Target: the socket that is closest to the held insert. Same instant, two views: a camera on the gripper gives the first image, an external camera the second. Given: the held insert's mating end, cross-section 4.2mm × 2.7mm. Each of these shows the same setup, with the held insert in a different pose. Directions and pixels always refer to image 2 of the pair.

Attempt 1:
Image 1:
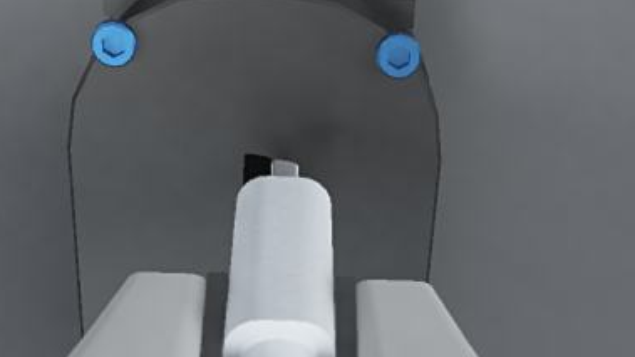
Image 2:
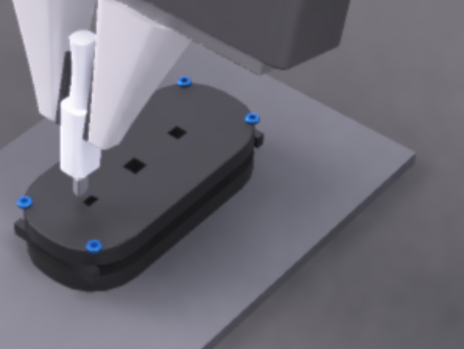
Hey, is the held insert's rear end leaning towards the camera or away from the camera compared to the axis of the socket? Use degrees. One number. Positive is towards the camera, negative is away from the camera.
-3.8

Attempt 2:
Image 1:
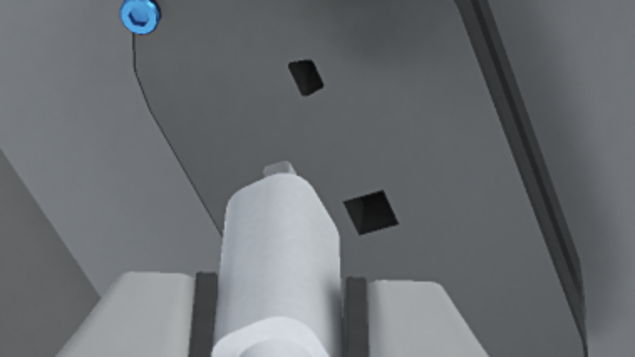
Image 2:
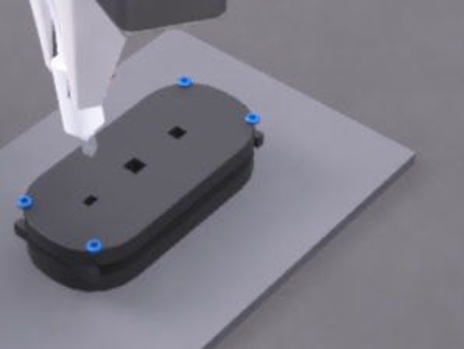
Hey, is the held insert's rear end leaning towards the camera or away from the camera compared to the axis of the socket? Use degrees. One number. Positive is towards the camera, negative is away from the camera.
-5.9

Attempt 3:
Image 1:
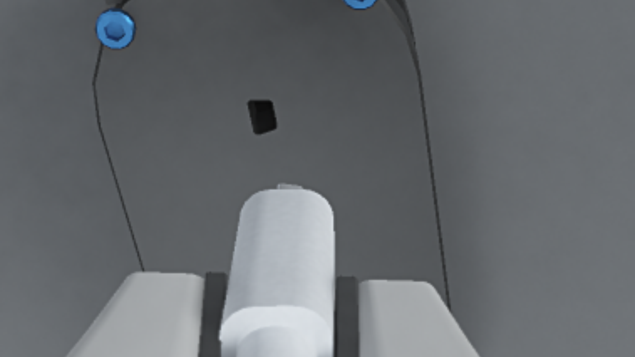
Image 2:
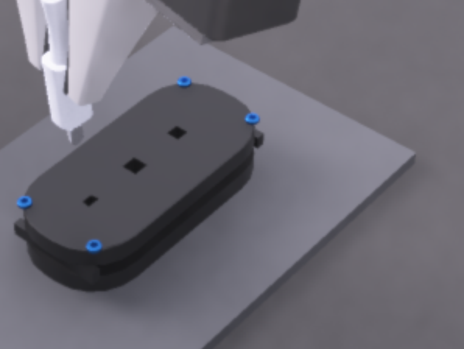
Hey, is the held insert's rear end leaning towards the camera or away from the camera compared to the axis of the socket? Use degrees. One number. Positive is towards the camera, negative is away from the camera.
3.4

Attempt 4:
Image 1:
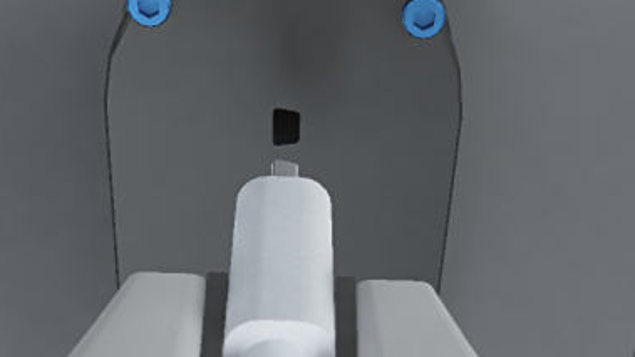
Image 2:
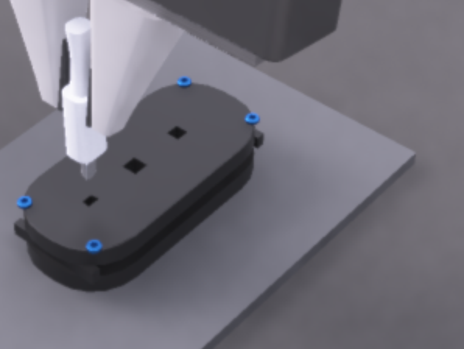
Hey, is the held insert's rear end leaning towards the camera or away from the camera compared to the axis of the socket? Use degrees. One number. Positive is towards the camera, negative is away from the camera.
0.0

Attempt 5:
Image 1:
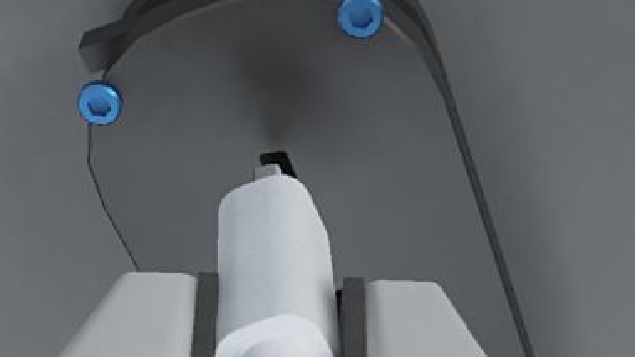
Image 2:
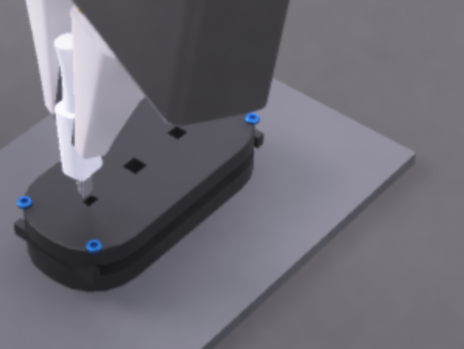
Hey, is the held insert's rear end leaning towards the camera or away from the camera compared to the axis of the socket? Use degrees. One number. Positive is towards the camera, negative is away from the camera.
-2.2
